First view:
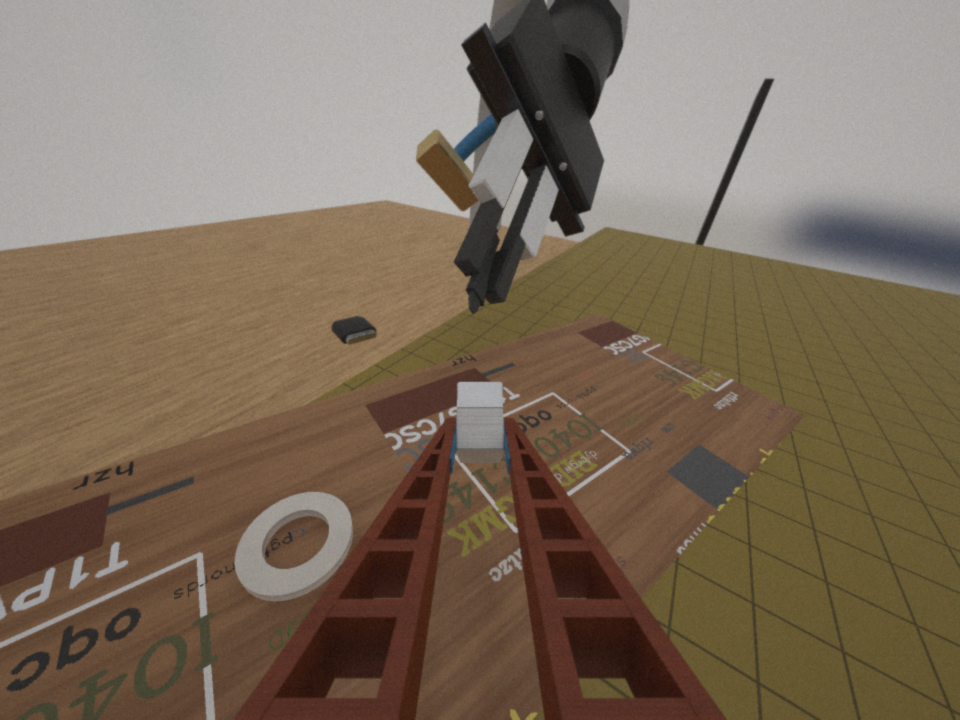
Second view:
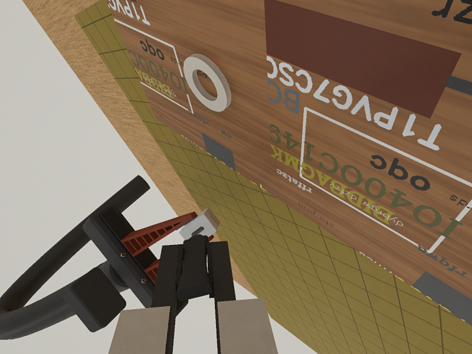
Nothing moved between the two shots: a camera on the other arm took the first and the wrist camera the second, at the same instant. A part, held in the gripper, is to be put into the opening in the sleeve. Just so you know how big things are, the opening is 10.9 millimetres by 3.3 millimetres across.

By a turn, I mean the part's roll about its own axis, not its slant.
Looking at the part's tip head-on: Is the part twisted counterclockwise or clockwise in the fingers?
Clockwise
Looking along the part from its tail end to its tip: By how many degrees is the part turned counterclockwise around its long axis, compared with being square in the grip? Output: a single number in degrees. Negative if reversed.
+10
